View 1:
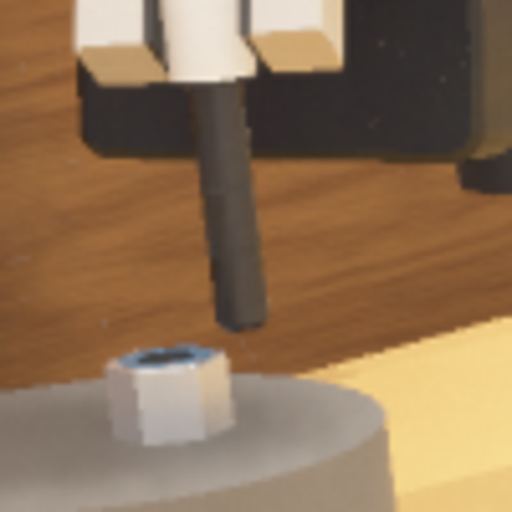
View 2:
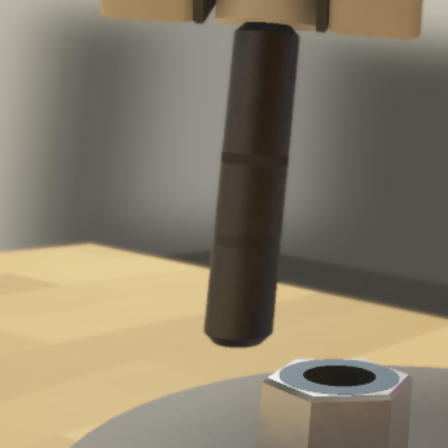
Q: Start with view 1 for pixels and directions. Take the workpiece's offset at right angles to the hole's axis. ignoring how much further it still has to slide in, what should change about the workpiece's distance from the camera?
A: make it farther
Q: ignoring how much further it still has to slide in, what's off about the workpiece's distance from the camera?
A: it's too close
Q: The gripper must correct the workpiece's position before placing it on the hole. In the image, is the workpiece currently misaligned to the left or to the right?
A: To the right
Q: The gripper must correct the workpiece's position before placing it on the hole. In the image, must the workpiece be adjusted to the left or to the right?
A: To the left
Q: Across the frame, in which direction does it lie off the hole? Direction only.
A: right
